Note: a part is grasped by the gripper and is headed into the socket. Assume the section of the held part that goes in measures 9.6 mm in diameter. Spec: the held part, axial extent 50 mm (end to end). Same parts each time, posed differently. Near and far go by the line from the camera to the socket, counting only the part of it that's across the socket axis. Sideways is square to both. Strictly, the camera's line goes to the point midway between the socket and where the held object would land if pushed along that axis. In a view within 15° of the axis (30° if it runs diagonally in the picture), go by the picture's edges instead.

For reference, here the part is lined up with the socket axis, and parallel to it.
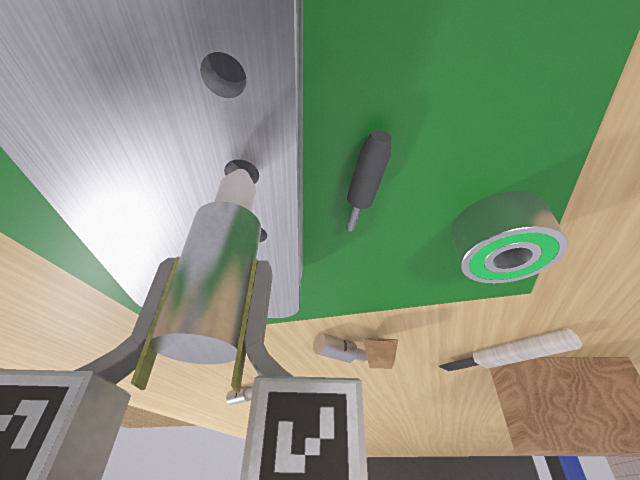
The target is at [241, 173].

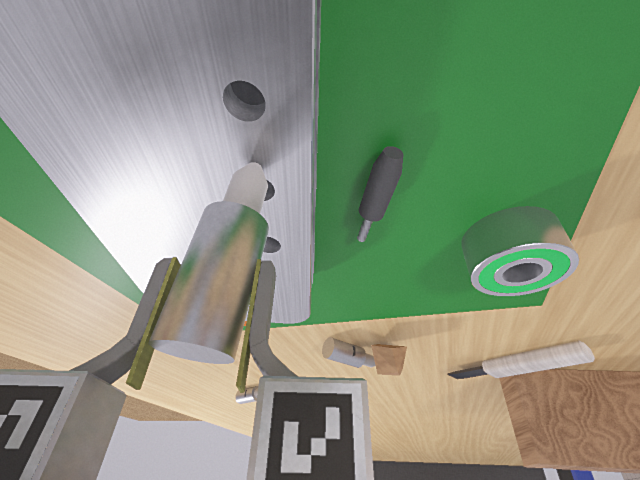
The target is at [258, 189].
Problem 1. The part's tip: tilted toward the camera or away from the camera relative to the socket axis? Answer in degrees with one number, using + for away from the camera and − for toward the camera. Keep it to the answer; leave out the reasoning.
-6

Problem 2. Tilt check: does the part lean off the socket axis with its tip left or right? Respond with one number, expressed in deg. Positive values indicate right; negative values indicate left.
2

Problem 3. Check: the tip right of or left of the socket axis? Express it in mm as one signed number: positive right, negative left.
-2.5
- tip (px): [255, 167]

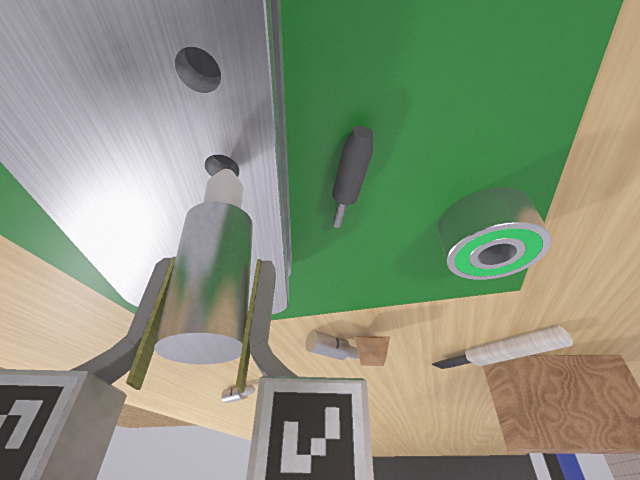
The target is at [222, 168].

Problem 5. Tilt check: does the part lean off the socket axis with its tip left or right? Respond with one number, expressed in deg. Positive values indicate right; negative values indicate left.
-5

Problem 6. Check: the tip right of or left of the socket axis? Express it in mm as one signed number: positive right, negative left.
1.8
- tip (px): [227, 174]

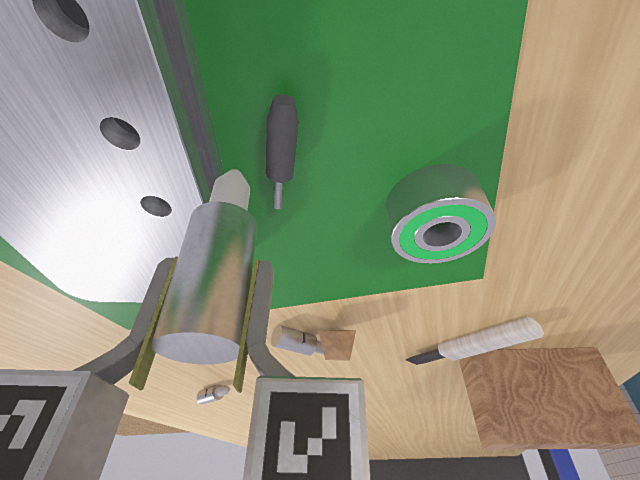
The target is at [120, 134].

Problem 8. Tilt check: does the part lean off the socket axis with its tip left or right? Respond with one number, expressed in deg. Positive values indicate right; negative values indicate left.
-2

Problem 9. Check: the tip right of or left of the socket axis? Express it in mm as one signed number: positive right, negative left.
29.6
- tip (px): [235, 175]

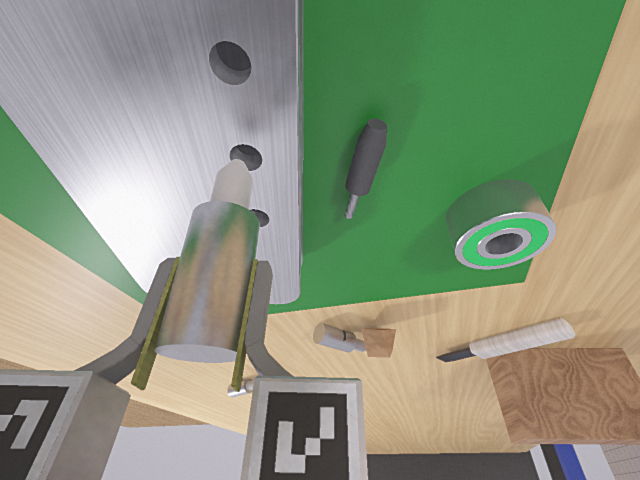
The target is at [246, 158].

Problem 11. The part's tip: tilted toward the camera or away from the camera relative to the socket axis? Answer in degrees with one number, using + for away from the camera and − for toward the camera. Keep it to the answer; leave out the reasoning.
-6

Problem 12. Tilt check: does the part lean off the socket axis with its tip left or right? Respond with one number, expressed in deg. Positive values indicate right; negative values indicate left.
-3

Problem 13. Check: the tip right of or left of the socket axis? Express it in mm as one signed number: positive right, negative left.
-1.7
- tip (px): [238, 164]

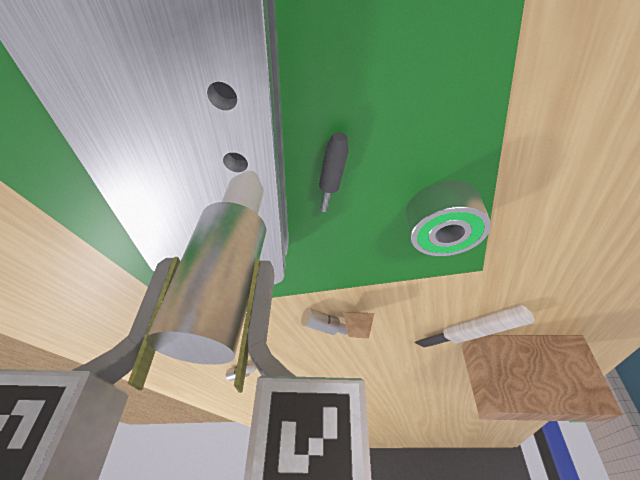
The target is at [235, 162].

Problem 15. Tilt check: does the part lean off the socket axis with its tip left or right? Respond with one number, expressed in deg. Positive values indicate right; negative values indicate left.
3

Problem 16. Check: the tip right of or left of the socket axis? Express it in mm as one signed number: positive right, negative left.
5.9
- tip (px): [250, 175]

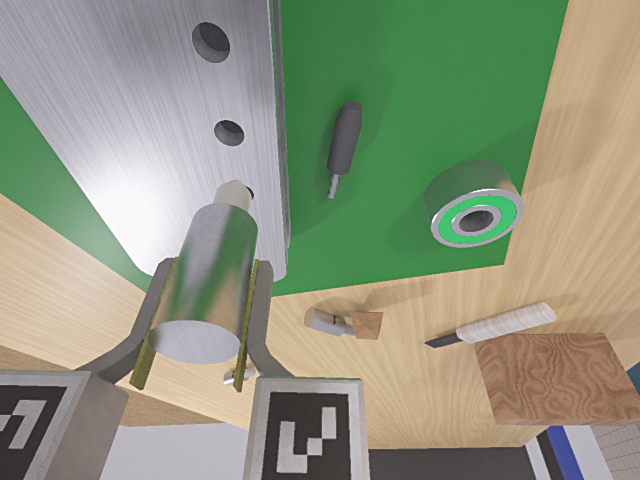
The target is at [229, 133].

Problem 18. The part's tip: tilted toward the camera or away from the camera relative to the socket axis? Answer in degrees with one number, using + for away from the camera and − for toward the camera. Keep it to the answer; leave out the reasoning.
8

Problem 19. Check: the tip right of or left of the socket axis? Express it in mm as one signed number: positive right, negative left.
6.5
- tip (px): [236, 184]

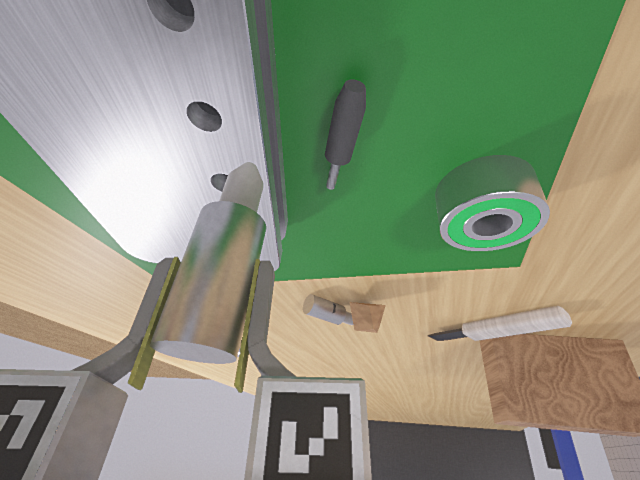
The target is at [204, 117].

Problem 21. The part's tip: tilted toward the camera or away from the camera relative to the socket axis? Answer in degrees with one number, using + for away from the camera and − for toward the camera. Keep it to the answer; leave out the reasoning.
0

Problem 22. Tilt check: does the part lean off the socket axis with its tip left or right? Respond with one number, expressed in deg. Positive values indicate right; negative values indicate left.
0

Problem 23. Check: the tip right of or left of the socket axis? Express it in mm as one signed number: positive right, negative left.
15.8
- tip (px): [250, 167]
